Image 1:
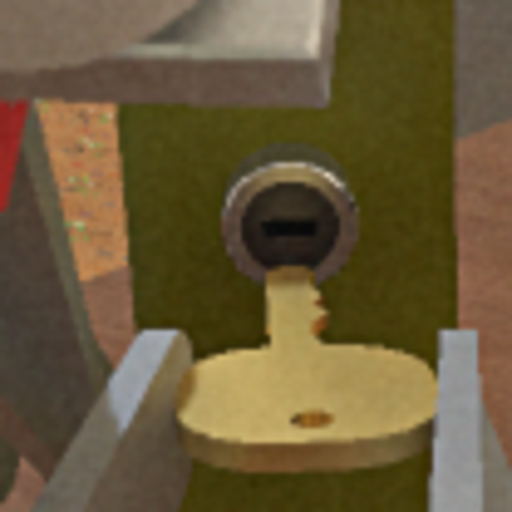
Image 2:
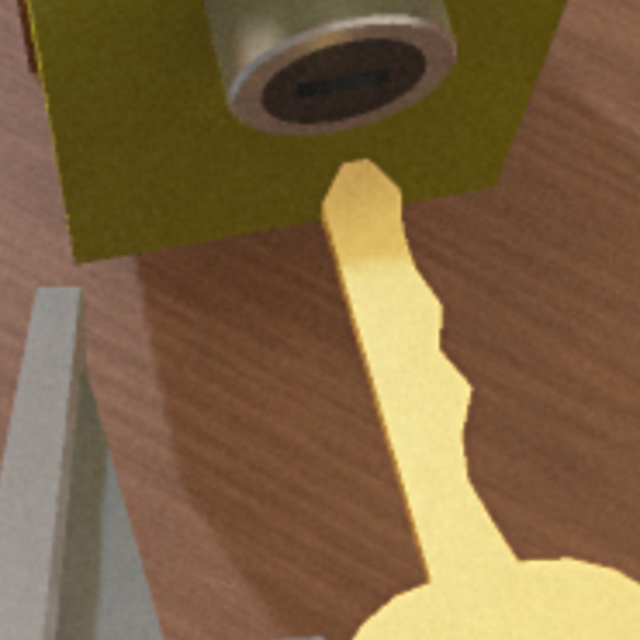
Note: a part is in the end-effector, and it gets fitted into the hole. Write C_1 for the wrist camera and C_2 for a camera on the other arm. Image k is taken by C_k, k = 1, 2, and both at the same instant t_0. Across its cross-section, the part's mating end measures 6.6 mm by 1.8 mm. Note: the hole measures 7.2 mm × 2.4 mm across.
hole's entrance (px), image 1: [290, 228]
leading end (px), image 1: [292, 272]
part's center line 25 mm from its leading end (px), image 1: [300, 337]
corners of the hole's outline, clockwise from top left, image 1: [261, 220], [318, 217], [318, 235], [262, 238]
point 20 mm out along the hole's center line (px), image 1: [293, 282]
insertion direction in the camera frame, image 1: [-0.14, -0.32, 0.94]
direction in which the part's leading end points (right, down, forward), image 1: [-0.16, -0.27, 0.95]
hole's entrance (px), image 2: [343, 82]
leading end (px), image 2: [354, 167]
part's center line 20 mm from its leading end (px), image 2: [428, 413]
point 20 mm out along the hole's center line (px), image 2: [410, 332]
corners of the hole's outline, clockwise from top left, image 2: [297, 83], [392, 66], [388, 81], [295, 98]
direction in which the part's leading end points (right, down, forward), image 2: [-0.21, -0.86, 0.46]
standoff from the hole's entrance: 5.1 mm
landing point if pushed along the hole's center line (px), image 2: [338, 108]
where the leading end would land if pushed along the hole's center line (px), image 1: [291, 258]
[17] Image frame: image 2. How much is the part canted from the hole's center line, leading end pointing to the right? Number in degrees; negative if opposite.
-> -2
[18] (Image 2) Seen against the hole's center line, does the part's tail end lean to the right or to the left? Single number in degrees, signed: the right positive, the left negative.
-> 2
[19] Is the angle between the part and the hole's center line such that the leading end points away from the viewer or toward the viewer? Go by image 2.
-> away
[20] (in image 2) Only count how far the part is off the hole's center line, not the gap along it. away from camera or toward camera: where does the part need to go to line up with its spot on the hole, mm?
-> toward camera, 4.1 mm
